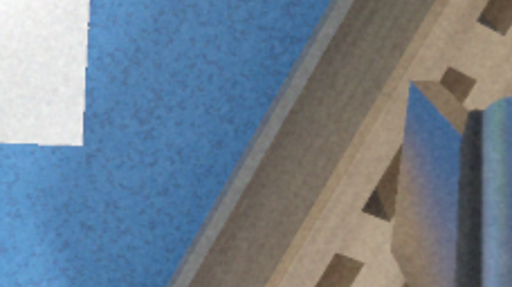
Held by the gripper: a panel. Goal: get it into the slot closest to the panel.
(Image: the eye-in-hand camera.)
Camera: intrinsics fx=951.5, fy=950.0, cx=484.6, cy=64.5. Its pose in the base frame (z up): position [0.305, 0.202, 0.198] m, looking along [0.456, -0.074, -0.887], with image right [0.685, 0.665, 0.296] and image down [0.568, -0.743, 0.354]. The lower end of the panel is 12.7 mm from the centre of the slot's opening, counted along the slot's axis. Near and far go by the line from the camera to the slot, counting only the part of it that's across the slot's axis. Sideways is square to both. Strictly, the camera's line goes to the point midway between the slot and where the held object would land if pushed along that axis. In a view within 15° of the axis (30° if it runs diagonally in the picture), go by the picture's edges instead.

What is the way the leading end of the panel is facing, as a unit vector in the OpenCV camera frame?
[-0.31, -0.24, 0.92]
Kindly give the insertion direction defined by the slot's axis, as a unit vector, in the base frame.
[0.00, 0.00, -1.00]
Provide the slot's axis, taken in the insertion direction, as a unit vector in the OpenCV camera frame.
[-0.30, -0.35, 0.89]
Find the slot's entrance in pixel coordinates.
(418, 146)
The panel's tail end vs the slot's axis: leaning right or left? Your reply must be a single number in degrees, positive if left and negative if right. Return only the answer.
-3.5
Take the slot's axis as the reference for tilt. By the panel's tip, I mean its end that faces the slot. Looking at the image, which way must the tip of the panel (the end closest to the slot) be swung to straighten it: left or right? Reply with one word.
right
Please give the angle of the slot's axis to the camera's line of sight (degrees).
29.3
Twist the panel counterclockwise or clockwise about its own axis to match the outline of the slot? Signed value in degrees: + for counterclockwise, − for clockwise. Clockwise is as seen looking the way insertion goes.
-22.8
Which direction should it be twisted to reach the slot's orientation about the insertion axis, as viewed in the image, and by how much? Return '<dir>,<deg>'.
clockwise,22.8
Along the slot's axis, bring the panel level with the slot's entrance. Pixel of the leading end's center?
(397, 135)
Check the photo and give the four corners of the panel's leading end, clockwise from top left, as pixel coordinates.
(409, 79), (438, 81), (417, 250), (390, 250)
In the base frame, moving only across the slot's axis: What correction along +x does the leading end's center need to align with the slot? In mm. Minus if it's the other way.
4.7
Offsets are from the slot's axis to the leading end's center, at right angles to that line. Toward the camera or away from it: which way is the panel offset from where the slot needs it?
Toward
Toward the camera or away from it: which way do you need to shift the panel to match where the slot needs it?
Away
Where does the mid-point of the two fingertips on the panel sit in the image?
(485, 247)
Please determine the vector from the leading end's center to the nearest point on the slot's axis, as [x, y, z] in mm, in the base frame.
[4.7, 0.7, 0.0]
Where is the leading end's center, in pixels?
(413, 167)
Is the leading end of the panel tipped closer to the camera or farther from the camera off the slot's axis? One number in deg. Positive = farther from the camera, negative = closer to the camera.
5.9
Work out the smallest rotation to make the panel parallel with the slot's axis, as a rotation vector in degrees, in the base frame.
[5, 4, 0]
